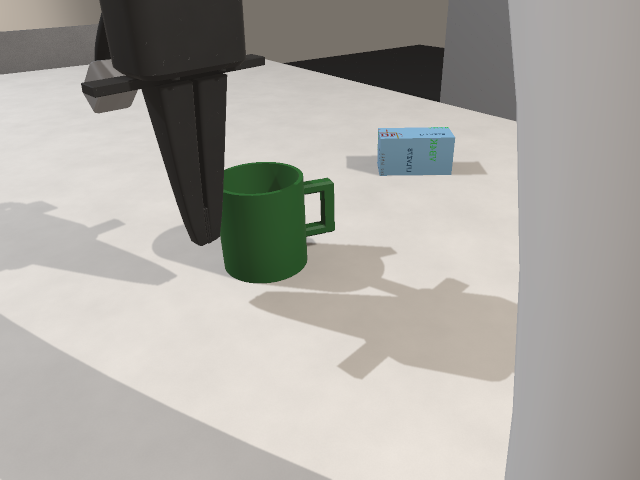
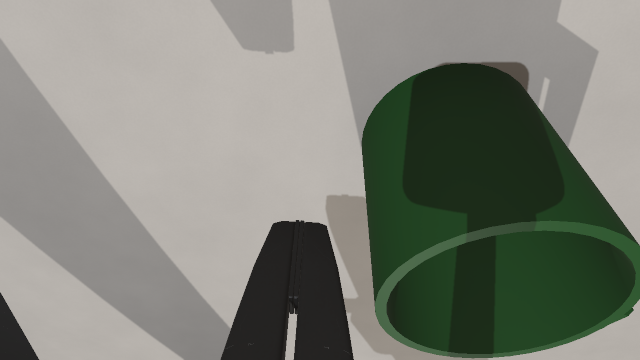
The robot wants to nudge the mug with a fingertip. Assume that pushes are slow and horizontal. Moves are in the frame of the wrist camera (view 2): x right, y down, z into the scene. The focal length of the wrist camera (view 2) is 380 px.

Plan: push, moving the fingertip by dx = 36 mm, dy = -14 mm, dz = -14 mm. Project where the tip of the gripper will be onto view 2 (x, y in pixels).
(408, 193)

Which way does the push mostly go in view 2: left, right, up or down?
right

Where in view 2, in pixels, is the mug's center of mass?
(475, 200)

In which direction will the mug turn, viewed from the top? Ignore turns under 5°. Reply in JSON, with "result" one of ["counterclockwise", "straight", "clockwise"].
{"result": "clockwise"}

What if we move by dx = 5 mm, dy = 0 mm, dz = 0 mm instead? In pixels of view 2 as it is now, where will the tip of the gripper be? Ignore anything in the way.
(313, 229)

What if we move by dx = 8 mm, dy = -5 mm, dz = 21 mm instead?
(321, 210)
